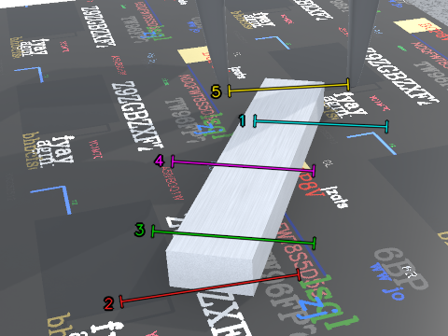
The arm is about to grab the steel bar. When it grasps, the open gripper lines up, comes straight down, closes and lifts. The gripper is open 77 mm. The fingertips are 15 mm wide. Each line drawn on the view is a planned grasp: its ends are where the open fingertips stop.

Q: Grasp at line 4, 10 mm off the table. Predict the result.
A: It's held firmly, and lifts cleanly.
